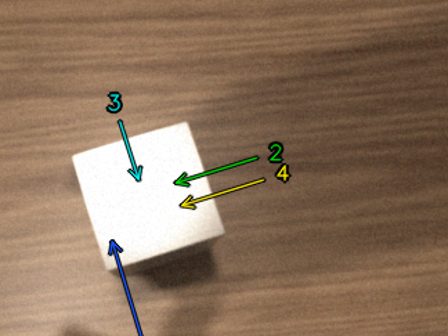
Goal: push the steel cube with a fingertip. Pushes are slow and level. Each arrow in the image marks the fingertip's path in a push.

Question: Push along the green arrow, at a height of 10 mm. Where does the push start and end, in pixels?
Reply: From [257, 157] to [176, 182]

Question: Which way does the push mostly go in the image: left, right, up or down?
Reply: left

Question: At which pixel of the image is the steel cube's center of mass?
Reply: [149, 207]

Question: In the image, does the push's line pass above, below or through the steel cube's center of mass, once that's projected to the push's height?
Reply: Above it

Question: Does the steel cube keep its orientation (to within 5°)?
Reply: No
